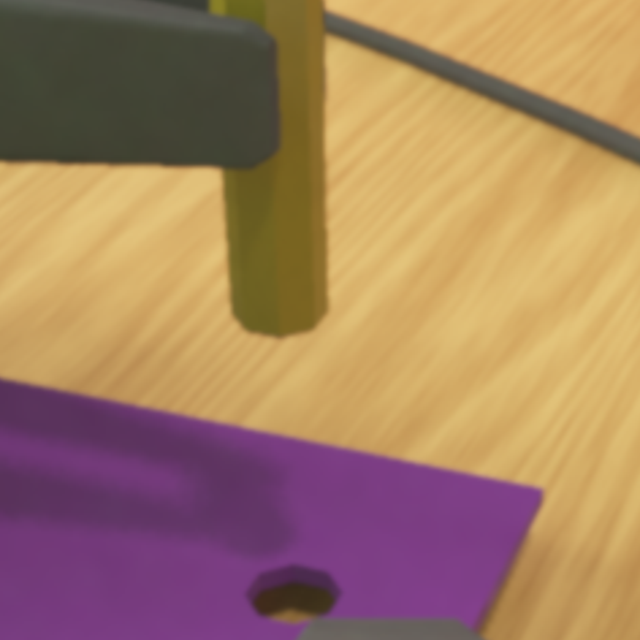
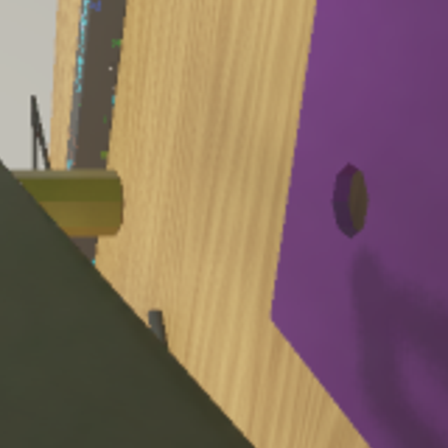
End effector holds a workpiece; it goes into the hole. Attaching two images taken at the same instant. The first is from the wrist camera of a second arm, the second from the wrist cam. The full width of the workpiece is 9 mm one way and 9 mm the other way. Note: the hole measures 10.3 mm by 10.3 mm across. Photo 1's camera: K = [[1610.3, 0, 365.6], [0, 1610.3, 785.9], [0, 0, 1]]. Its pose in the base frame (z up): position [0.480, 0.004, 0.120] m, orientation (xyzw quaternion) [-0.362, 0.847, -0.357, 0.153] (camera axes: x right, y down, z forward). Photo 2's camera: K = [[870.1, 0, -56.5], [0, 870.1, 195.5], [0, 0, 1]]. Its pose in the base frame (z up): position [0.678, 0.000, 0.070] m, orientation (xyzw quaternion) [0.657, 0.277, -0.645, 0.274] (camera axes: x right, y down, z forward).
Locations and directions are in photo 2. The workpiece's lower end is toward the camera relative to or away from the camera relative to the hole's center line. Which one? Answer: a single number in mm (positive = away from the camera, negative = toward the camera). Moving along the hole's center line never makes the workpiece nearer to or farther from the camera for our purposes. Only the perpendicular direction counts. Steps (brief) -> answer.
Photo 2: tip at (117, 203), hole at (349, 200)
Photo 1: tip at (280, 317), hole at (293, 593)
Let g be the gap along the axis, d the offset away from photo 2's camera, and s the offset downward in photo 2
s ≈ 0.2 mm
In photo 2 it looks 30.4 mm out along the axis: 0.9 g + 0.44 d = 30.4
In photo 1 it looks -0.2 mm across the axis (right is positive): 1.0 d + 0.06 s = -0.2
Solving: g = 33.9 mm, d = -0.2 mm
So: -0.2
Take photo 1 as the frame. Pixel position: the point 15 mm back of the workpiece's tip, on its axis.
(273, 167)
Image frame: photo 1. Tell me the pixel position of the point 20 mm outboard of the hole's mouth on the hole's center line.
(287, 440)
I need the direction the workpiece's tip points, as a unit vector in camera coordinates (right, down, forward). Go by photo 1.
[0.00, 0.72, 0.70]
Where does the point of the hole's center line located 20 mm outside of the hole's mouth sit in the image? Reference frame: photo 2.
(212, 201)
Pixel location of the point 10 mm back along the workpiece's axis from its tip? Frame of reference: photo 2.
(48, 203)
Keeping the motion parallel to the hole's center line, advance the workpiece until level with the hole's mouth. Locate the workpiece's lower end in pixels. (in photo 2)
(350, 202)
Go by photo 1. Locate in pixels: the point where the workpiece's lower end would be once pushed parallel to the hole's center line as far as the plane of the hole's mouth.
(291, 592)
